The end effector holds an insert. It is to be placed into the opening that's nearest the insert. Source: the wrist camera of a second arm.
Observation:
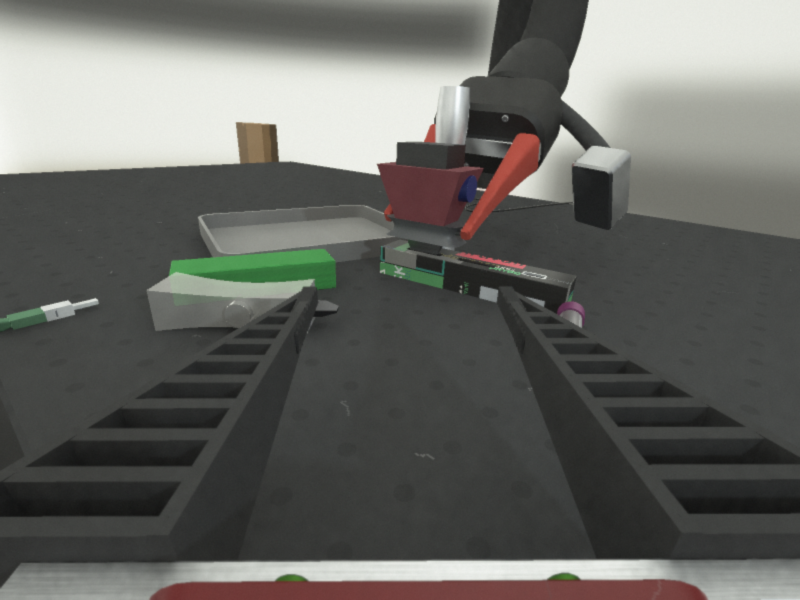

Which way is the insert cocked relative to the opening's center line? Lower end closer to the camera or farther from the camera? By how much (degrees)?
0°

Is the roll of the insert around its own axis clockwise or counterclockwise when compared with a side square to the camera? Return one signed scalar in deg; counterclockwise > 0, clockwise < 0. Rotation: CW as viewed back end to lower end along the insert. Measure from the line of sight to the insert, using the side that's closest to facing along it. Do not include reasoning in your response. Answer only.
-28

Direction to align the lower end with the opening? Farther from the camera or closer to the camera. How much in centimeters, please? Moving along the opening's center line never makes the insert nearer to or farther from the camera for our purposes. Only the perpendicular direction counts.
Can't tell exactly from this view: somewhere between 0.70 cm closer and 0.40 cm farther. I'd look again from closer, or from another side.

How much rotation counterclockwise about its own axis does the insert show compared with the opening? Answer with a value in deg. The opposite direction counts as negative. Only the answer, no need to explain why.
0
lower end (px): [424, 251]
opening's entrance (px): [424, 251]
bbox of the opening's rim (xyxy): [407, 247, 442, 255]

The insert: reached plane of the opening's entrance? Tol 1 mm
yes
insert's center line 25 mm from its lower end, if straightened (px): [427, 215]
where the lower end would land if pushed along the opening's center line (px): [424, 251]
